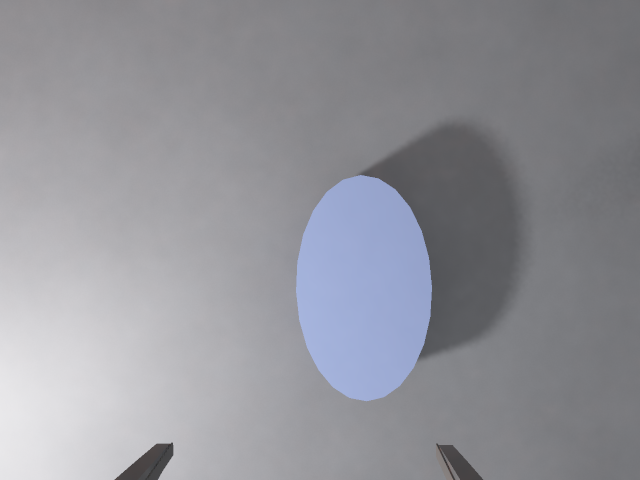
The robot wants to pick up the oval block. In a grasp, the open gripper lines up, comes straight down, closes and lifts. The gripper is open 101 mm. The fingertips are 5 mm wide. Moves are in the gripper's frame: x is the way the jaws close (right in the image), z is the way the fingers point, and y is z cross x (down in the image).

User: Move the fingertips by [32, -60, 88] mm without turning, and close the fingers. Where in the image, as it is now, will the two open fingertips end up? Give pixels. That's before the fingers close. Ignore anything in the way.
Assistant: [280, 269] and [456, 269]

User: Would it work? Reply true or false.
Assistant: true

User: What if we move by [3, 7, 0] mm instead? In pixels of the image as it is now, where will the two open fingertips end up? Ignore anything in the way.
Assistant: [180, 465] and [442, 466]

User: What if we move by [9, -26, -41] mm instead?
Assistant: [153, 433] and [503, 434]

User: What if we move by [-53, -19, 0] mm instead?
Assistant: [36, 400] and [296, 401]

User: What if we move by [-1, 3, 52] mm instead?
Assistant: [208, 402] and [409, 402]
